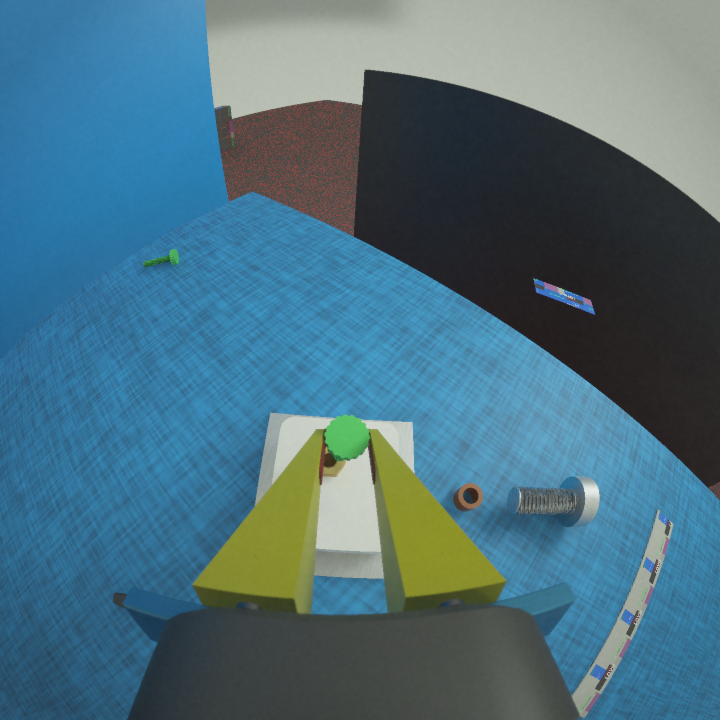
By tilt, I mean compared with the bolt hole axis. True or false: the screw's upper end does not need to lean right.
true
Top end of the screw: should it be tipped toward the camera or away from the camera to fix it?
away
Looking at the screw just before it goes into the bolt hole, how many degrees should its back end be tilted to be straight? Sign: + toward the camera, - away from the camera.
-10°
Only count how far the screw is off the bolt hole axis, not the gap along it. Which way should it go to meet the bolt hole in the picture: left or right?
Left
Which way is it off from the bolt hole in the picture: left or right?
Right
